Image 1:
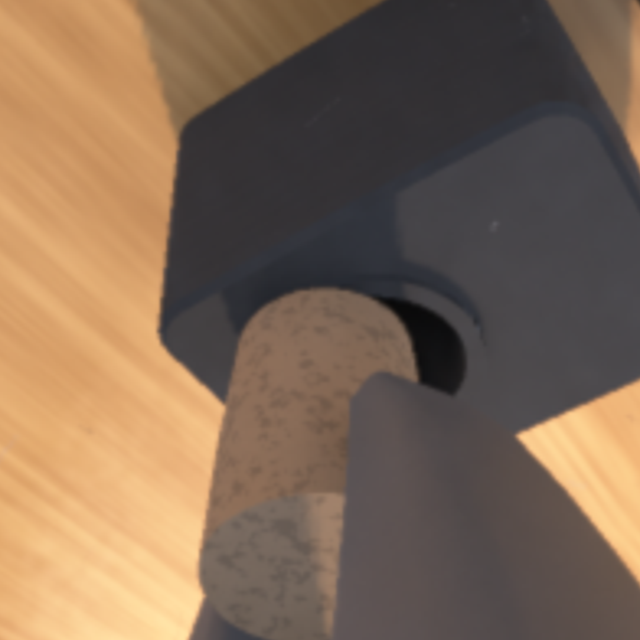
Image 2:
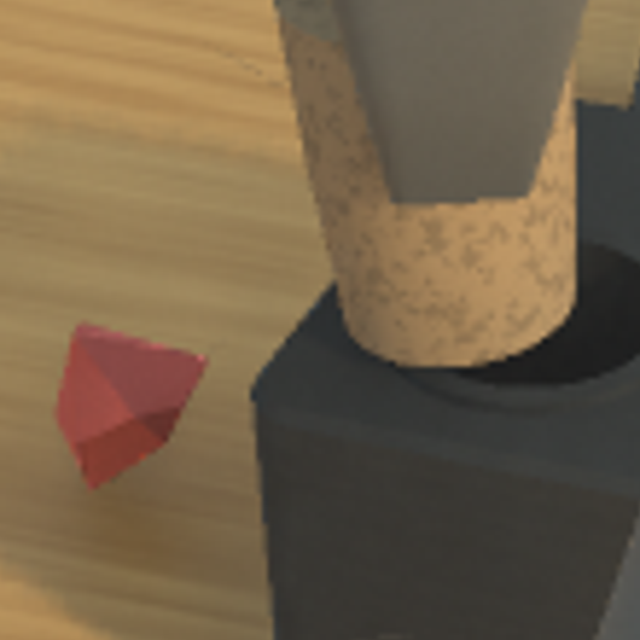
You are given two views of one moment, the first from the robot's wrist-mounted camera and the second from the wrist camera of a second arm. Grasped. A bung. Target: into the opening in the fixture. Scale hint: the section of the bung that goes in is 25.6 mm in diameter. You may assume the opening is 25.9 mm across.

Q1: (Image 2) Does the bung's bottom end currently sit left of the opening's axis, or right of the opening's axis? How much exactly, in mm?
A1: 7.5 mm left
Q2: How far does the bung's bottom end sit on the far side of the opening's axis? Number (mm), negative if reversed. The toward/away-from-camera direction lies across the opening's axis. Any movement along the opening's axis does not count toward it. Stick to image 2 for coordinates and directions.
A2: -0.1
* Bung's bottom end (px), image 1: (324, 358)
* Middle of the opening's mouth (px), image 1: (371, 369)
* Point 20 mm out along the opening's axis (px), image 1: (381, 483)
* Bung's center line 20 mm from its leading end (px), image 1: (324, 469)
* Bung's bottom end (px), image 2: (460, 299)
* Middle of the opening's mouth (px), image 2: (537, 309)
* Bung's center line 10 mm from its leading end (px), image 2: (449, 214)
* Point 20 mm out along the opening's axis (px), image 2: (530, 138)
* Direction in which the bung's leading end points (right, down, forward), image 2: [0.04, 0.88, 0.48]
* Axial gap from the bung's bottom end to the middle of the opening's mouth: 1.7 mm
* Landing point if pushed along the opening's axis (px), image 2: (461, 314)
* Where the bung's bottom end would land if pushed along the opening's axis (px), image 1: (324, 349)
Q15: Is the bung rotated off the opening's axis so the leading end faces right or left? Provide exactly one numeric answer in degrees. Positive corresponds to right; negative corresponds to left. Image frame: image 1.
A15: 2.1
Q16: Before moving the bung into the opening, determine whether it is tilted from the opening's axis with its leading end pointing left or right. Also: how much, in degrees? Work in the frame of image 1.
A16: 2.1° right
